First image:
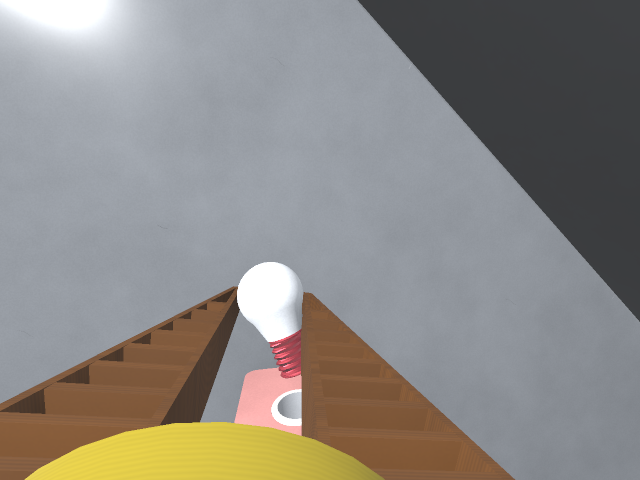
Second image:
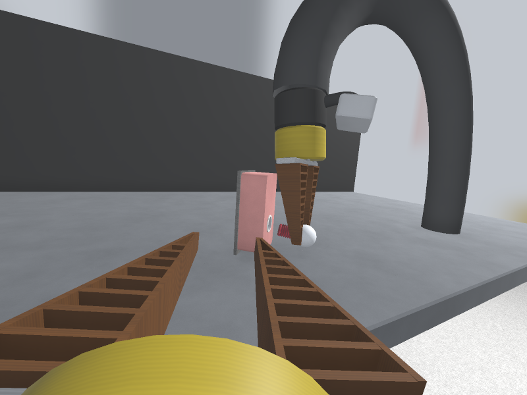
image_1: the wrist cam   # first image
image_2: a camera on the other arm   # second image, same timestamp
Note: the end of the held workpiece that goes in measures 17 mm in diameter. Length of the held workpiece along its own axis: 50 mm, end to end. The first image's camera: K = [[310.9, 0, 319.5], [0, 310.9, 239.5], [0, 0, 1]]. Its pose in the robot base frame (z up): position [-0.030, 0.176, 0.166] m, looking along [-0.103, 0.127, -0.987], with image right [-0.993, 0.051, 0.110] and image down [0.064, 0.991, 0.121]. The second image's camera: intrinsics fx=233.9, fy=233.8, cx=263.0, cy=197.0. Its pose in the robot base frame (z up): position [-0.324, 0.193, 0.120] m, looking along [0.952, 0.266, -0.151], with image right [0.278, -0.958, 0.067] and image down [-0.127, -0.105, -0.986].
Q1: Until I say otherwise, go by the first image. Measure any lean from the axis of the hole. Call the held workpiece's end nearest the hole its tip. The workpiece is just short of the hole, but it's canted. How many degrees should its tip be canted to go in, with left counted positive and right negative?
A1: +17°

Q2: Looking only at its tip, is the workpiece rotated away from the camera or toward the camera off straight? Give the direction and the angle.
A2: Toward the camera, 11°

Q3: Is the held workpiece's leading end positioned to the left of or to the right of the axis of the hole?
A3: Right

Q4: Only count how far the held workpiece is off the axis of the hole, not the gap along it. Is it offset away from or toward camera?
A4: Away

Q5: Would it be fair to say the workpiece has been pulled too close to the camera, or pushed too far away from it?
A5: pushed
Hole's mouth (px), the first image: (298, 404)
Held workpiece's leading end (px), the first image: (298, 369)
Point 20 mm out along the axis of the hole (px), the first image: (295, 361)
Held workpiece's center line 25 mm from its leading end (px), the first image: (278, 316)
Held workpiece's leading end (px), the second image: (279, 229)
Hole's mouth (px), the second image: (269, 223)
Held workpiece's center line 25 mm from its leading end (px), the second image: (297, 234)
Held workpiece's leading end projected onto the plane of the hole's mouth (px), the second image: (269, 228)
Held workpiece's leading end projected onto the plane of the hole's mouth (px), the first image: (300, 396)

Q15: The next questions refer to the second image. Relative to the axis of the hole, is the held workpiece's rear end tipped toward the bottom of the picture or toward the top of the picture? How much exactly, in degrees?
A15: 6° down

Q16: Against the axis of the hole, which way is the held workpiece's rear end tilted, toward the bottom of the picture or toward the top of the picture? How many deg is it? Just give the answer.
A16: 6° down
